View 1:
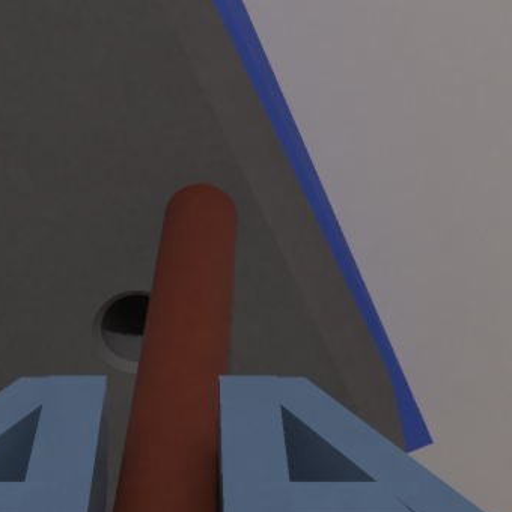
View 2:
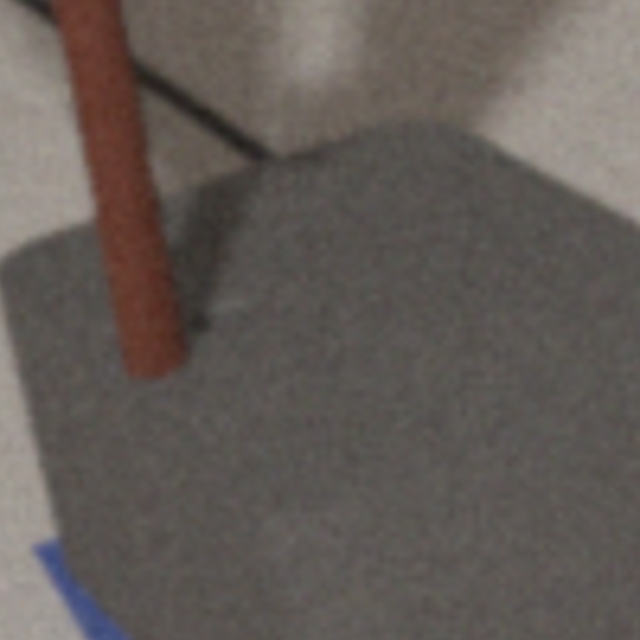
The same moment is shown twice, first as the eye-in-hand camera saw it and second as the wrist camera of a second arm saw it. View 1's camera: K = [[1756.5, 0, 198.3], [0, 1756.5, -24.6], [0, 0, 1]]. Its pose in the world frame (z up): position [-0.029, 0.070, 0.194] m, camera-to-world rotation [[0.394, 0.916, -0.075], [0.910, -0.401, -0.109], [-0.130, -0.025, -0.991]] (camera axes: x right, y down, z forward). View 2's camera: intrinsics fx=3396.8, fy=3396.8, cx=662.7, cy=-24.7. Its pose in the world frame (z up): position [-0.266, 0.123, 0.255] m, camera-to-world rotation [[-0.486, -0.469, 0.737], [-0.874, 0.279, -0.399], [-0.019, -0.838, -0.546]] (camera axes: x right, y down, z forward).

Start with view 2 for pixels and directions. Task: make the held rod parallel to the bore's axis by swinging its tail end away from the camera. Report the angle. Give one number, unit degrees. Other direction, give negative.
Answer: 2
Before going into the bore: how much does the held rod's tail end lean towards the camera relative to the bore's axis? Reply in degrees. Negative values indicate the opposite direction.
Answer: 2
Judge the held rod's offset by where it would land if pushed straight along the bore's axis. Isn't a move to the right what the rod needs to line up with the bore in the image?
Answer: Yes
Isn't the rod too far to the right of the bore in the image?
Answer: No
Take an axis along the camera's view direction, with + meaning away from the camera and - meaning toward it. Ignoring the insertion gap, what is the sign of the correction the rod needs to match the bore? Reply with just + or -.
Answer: +
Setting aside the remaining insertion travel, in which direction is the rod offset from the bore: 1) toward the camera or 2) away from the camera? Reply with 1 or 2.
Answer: 1
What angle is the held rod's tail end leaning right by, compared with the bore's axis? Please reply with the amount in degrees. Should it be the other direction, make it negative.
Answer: 2
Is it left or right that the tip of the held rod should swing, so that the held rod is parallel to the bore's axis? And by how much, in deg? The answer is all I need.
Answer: right, 2°
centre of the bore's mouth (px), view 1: (137, 332)
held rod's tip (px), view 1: (201, 218)
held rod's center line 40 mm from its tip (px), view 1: (173, 454)
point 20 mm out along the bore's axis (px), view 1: (128, 455)
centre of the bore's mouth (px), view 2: (221, 315)
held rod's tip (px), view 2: (156, 364)
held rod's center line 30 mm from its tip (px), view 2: (100, 71)
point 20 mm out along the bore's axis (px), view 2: (178, 126)
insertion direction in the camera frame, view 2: [0.17, 0.94, 0.29]
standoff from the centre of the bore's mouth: 0 mm
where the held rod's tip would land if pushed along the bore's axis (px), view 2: (157, 367)
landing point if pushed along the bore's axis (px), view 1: (201, 216)
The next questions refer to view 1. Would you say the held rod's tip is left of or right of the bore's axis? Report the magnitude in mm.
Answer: right, 5 mm
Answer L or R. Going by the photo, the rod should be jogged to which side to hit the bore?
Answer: L
